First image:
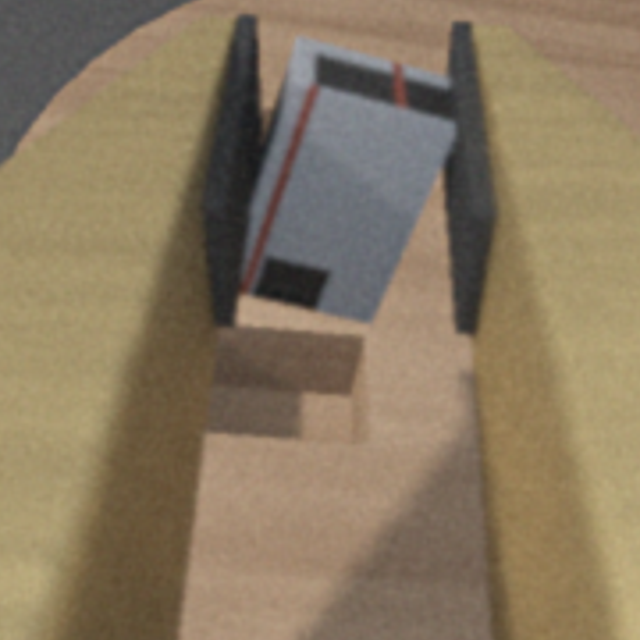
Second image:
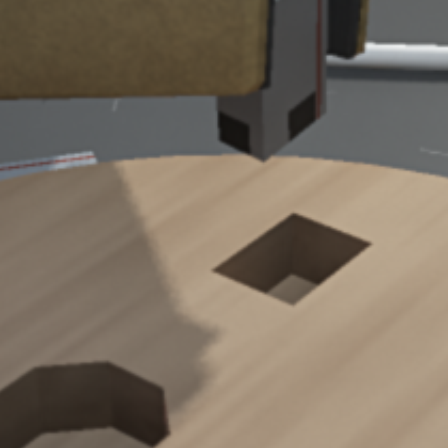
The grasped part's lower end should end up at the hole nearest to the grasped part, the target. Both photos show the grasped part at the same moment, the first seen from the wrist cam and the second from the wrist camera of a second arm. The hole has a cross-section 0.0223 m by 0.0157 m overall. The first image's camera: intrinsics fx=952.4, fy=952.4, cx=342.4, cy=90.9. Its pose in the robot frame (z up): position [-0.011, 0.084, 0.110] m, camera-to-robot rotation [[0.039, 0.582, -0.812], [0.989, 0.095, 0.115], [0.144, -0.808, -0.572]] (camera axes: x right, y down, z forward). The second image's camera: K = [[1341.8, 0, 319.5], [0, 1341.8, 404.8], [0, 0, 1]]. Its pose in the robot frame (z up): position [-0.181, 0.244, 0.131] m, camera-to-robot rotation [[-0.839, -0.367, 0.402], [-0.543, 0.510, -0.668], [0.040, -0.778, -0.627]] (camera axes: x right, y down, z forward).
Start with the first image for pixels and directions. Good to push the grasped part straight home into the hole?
No. Swing the grasped part's top 9° left and 5° towards the camera, pivoting on its tip. Turn it 2° counterclockwise, as seen from its top. Shift the grasped part 3.9 mm away from the camera. Then guide it straight in.
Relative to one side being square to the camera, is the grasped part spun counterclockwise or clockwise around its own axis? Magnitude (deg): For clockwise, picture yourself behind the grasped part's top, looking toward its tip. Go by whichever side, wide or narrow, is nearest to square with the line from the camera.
12° counterclockwise
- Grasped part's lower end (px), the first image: [300, 279]
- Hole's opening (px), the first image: [274, 380]
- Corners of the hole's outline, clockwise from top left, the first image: [187, 320], [365, 335], [369, 445], [170, 430]
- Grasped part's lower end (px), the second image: [273, 127]
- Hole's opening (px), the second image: [293, 256]
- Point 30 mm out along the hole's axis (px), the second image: [299, 80]
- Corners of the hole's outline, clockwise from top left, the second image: [210, 270], [293, 212], [373, 243], [293, 306]
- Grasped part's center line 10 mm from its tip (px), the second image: [271, 70]
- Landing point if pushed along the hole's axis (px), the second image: [270, 250]
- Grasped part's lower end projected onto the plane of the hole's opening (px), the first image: [278, 409]
